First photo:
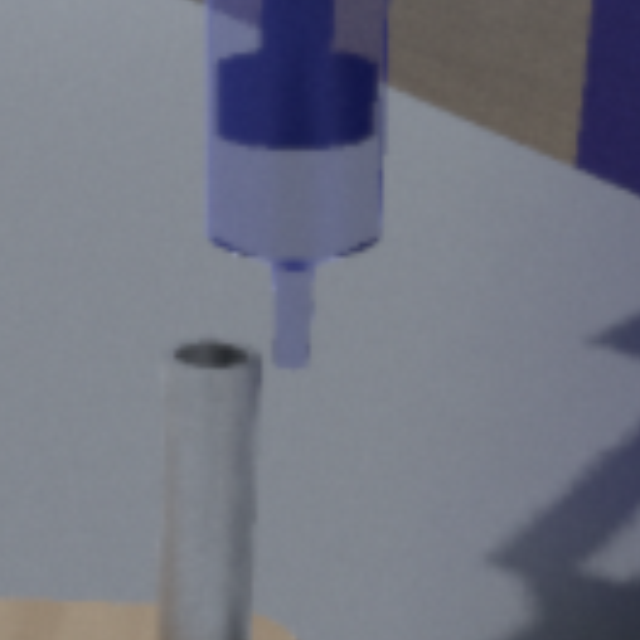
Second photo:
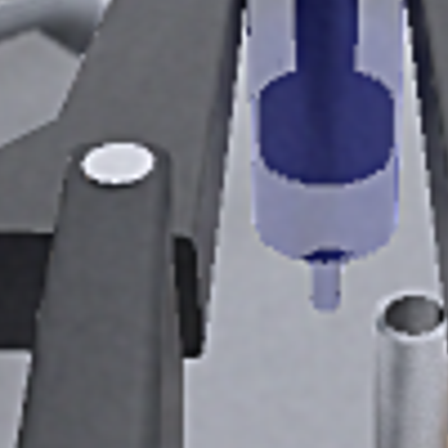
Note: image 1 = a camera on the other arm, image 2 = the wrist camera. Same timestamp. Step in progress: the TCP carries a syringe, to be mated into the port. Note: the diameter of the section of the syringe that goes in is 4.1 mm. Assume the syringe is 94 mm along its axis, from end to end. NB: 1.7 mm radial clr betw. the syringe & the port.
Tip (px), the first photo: (291,363)
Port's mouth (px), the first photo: (211,355)
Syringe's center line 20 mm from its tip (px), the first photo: (294,159)
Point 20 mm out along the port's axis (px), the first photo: (216,159)
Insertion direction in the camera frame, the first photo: [-0.02, 0.89, 0.45]
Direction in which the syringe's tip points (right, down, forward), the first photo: [0.00, 0.90, 0.43]
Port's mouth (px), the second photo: (414,315)
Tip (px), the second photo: (325,303)
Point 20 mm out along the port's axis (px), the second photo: (414,181)
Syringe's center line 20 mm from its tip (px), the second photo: (325,167)
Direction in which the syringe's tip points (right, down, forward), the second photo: [0.00, 0.91, 0.41]
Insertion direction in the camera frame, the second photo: [0.04, 0.91, 0.41]
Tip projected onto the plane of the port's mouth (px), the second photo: (326,316)
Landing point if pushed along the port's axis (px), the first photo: (291,383)
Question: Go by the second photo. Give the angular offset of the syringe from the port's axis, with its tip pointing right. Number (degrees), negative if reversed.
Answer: -2
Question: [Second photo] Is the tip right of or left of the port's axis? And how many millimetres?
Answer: Left, 10.6 mm
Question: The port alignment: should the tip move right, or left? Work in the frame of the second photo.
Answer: Right
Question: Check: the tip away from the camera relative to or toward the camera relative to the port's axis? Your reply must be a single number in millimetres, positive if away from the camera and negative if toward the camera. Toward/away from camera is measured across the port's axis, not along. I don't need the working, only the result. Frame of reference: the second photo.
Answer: 0.2
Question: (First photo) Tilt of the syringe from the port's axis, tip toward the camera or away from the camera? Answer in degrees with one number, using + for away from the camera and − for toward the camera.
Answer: -1
